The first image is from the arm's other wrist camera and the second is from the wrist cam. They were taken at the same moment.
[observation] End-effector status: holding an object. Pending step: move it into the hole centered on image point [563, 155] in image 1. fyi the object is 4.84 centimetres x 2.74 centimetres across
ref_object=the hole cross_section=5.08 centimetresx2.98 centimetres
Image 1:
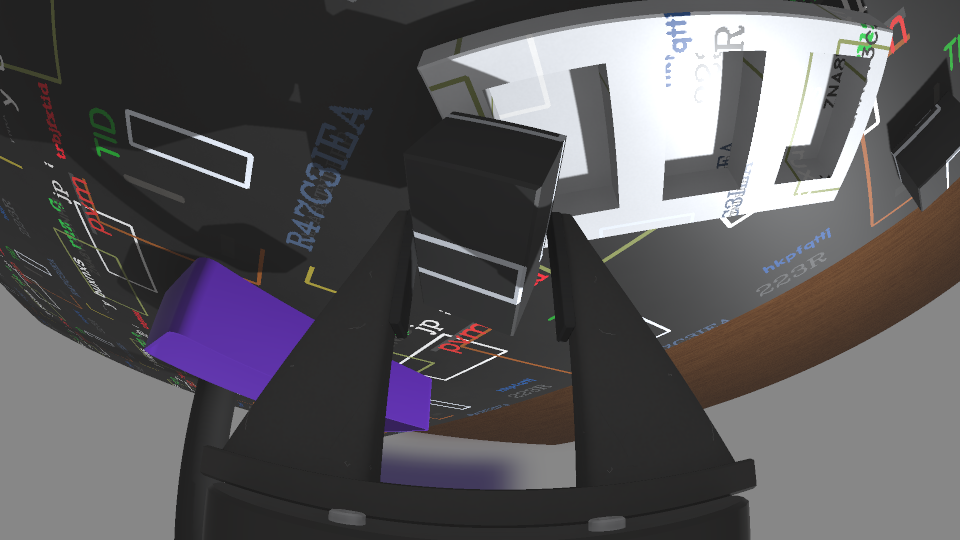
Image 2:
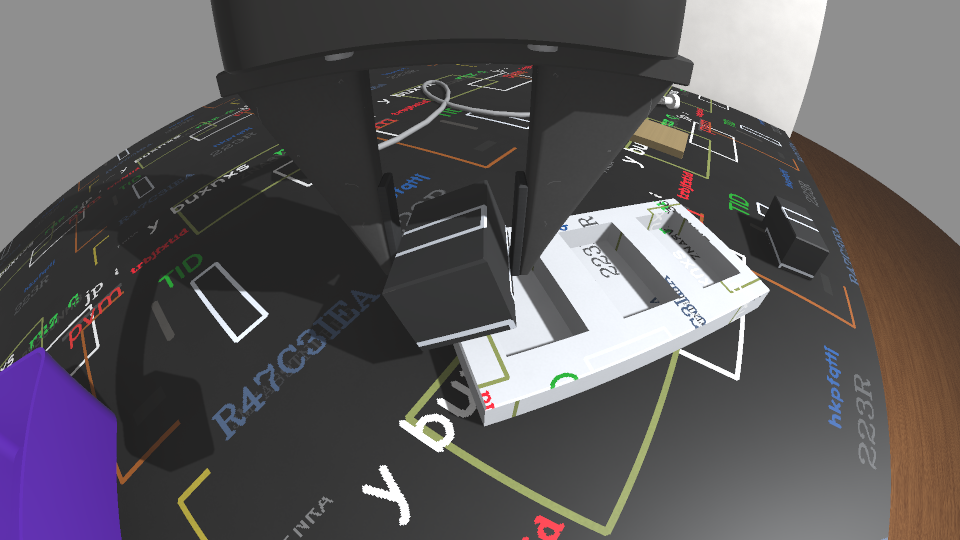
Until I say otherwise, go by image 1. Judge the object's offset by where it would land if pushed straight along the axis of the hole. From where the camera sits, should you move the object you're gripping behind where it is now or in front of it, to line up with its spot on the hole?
In front
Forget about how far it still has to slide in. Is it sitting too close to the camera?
No
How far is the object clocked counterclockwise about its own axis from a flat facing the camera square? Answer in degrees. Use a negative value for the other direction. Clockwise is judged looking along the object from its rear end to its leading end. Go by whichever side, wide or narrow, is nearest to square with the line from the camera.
+21
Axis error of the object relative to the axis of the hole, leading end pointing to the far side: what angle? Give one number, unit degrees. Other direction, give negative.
+12
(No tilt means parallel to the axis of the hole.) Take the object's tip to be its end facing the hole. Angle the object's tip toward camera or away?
toward
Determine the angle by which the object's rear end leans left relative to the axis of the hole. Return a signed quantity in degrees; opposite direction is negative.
+20
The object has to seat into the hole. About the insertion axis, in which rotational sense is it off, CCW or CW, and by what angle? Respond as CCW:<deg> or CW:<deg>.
CW:19
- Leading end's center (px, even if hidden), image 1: x=501, y=202
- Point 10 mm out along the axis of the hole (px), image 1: x=568, y=179
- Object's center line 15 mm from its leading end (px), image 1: x=480, y=237
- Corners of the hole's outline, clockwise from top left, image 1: x=482, y=90, x=605, y=63, x=619, y=208, x=530, y=224
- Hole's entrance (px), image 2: x=518, y=288
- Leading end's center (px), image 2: x=471, y=285
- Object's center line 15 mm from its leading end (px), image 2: x=452, y=248
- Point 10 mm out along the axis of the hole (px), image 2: x=521, y=268
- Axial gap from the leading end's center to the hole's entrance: 10.5 mm
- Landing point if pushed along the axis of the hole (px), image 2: x=471, y=307
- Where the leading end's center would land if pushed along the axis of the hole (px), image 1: x=500, y=177
